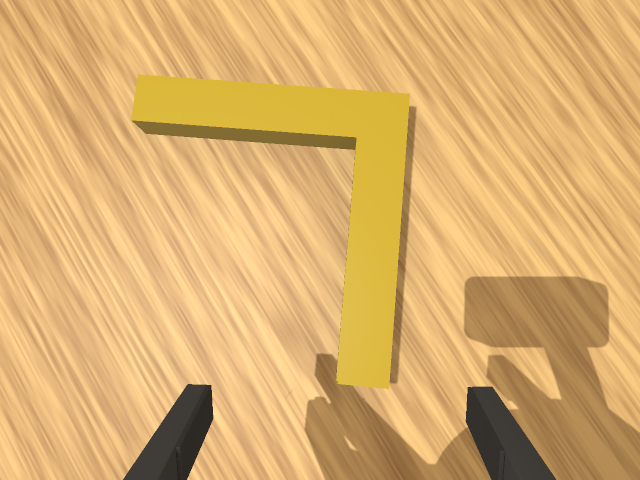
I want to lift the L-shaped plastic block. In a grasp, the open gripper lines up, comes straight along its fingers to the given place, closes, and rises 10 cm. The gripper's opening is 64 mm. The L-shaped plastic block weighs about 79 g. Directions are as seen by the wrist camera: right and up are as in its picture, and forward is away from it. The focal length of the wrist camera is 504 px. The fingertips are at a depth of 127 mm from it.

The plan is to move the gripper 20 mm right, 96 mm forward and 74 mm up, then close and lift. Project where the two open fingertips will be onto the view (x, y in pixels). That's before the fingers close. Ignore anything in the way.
[304, 167] and [448, 166]

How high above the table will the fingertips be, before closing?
13 mm

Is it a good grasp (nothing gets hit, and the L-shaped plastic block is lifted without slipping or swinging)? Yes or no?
Yes

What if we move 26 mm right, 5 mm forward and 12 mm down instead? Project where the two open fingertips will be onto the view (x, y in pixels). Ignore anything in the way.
[313, 440] and [559, 443]
